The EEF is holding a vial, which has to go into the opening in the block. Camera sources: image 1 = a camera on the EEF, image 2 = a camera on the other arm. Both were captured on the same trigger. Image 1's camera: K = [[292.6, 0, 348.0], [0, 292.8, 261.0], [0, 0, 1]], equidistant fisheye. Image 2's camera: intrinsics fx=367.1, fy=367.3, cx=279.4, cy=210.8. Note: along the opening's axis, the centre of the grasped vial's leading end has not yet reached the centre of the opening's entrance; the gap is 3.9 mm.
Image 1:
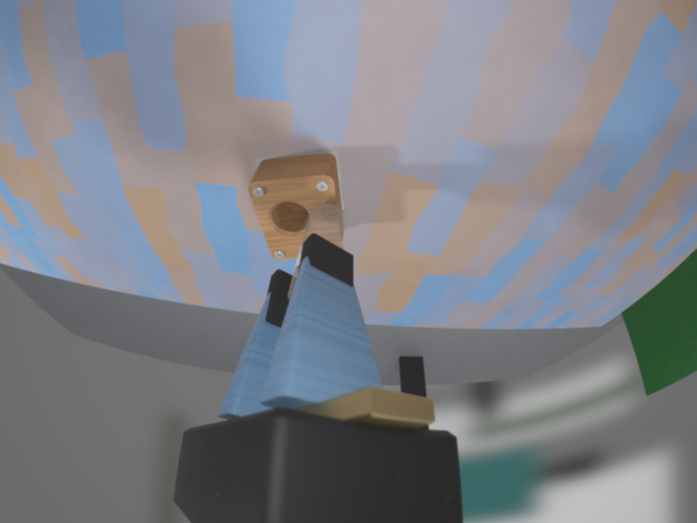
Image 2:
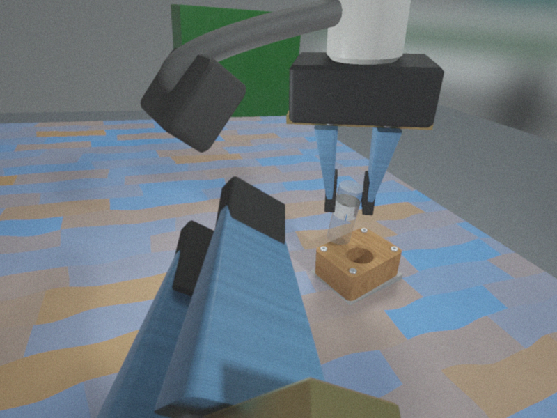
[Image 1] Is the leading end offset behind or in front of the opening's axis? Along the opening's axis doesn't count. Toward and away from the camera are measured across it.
In front
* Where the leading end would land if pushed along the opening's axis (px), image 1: x=329, y=211
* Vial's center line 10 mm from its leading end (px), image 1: x=325, y=230
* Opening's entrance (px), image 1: x=290, y=219
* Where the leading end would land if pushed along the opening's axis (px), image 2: x=337, y=242
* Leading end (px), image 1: x=328, y=216
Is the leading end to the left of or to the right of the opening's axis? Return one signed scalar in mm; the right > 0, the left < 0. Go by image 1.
19.1
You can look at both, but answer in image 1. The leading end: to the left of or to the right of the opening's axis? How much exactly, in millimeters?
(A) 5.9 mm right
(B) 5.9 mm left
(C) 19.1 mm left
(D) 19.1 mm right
D
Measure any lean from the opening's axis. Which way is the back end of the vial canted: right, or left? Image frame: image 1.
It's canted left.
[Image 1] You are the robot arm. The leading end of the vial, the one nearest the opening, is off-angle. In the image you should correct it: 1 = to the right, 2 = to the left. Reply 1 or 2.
2
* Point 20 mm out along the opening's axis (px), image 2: x=363, y=232
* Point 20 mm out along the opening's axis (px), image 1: x=283, y=246
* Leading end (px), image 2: x=338, y=238
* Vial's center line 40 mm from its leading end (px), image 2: x=349, y=195
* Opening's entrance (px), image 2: x=360, y=253
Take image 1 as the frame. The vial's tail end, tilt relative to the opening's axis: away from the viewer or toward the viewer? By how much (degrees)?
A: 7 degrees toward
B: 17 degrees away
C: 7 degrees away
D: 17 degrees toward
C
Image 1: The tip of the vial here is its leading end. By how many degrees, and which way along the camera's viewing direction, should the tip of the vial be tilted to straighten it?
7° away from the camera
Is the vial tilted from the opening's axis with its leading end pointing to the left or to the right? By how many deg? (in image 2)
Left, 8 degrees
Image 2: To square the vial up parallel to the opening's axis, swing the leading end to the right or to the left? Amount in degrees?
Right, 8 degrees
